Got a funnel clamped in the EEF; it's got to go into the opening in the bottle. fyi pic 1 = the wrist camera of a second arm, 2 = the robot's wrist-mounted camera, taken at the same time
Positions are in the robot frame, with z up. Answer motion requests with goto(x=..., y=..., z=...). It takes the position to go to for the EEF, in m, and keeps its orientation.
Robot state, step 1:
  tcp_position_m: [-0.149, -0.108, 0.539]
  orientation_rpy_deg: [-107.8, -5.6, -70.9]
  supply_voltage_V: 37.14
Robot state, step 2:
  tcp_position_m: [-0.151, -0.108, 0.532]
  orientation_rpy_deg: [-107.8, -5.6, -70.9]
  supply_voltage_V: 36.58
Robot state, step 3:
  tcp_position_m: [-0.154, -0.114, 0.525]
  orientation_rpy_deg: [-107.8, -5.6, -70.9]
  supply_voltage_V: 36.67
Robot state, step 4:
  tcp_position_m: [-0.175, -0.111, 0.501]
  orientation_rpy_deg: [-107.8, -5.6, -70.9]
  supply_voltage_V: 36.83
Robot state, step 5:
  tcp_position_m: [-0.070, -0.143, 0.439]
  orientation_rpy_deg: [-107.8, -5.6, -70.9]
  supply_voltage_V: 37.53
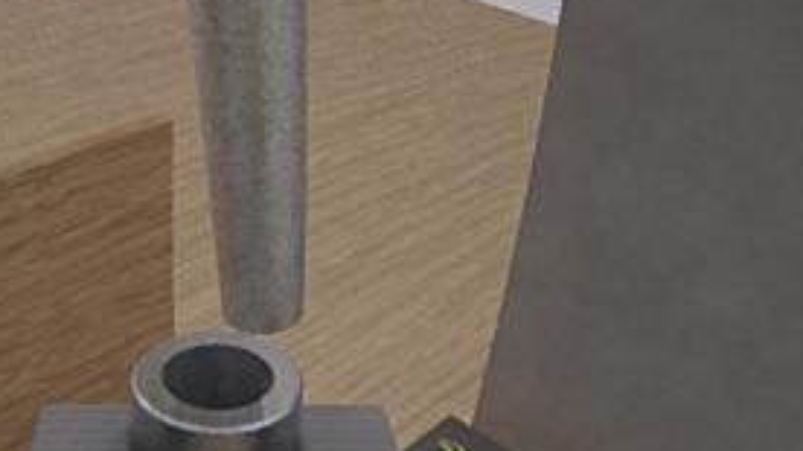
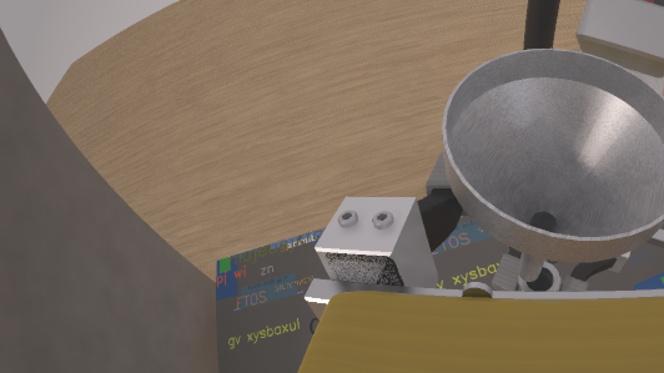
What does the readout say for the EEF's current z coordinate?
0.439
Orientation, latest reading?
[-107.8, -5.6, -70.9]
